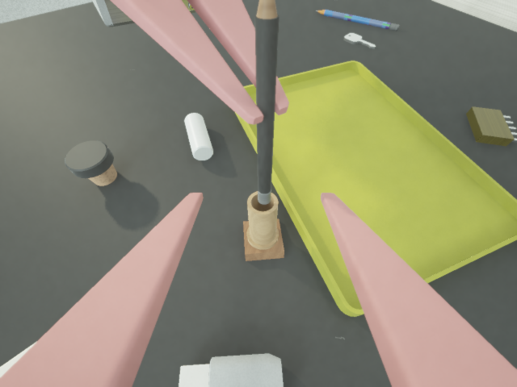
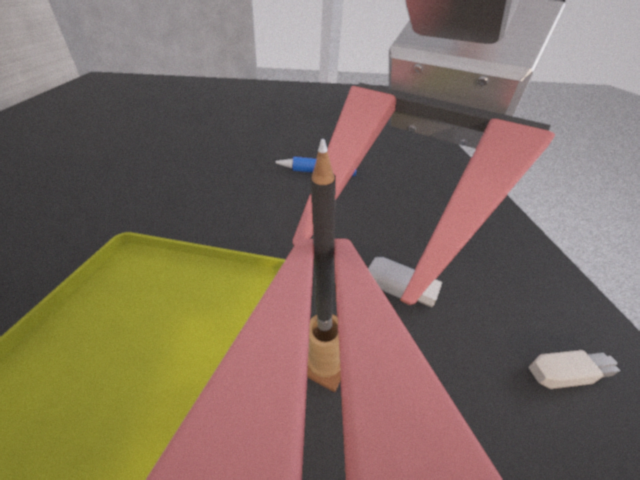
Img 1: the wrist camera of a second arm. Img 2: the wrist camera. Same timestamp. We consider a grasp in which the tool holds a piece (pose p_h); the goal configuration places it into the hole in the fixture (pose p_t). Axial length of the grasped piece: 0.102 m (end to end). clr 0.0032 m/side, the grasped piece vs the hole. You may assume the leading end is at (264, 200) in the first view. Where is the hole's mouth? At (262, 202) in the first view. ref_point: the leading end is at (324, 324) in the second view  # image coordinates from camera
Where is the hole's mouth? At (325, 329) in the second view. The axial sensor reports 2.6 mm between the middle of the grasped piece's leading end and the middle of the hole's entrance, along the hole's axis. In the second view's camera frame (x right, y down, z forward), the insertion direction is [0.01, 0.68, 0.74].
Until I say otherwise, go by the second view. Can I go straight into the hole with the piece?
Yes. It's lined up and straight, so guide it straight in.
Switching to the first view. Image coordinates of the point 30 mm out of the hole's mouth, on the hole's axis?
(262, 164)
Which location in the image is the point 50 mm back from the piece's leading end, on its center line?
(265, 127)
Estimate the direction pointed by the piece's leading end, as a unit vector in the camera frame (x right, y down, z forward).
[0.01, 0.66, 0.75]
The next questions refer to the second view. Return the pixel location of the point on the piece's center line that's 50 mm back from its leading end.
(324, 263)
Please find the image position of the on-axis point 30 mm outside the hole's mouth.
(325, 297)
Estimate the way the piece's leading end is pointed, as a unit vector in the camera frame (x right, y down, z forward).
[0.02, 0.68, 0.74]
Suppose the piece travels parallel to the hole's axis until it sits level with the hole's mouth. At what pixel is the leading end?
(324, 326)
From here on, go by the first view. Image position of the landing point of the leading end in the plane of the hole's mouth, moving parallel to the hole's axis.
(264, 203)
